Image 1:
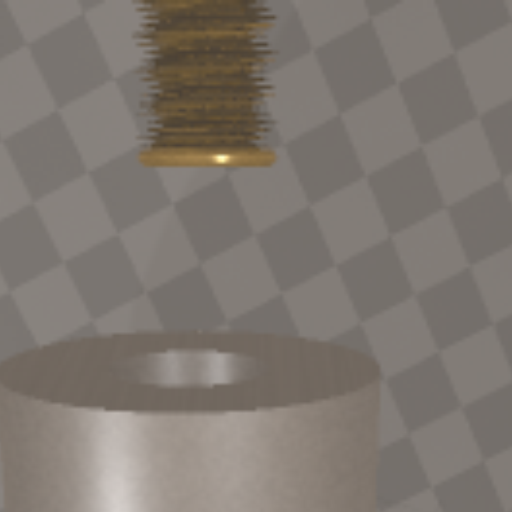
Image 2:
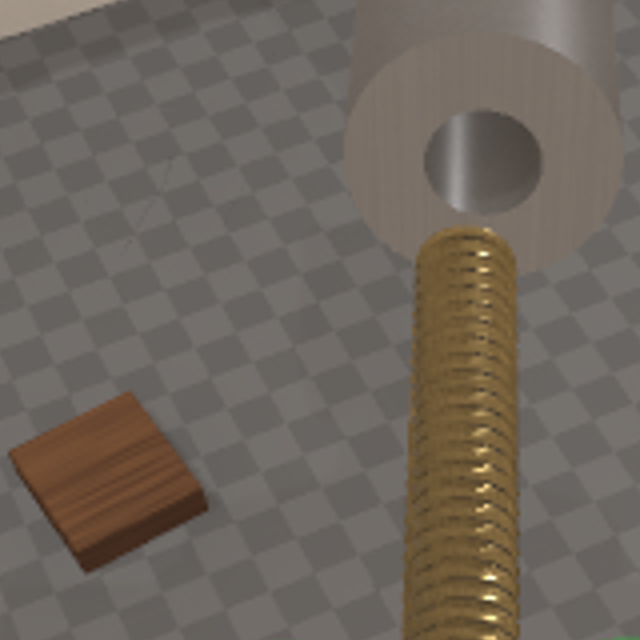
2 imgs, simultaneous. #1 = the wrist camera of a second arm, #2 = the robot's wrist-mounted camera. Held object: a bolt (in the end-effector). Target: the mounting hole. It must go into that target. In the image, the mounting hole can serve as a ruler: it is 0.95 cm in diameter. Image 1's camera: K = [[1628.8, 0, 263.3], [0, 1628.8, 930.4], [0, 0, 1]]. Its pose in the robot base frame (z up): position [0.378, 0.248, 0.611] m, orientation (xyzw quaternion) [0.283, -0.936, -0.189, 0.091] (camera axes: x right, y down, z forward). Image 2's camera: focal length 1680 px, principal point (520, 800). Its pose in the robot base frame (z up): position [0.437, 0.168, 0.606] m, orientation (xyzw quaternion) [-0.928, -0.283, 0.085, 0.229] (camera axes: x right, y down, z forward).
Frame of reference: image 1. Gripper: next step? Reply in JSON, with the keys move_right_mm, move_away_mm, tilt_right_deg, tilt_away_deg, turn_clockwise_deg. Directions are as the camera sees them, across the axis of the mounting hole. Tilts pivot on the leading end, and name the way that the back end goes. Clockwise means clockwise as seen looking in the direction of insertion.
{"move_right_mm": -1.3, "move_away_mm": -1.4, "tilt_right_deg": 0, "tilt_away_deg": -5, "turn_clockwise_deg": 0}
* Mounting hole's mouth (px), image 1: (188, 367)
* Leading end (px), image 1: (207, 166)
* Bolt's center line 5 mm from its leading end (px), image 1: (205, 63)
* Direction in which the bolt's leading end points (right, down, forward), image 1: [0.00, 0.90, 0.43]
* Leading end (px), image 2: (465, 262)
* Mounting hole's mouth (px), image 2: (483, 164)
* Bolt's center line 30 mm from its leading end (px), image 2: (461, 576)
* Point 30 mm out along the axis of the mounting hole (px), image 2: (480, 425)
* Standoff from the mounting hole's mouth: 10.5 mm
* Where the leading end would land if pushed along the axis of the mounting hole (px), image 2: (467, 179)
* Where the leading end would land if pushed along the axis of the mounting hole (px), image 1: (210, 362)
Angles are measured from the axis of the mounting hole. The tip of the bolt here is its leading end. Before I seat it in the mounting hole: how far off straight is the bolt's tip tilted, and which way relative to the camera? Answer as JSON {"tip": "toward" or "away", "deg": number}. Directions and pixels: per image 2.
{"tip": "toward", "deg": 5}
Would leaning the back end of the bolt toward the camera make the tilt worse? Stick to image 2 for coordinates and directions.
No
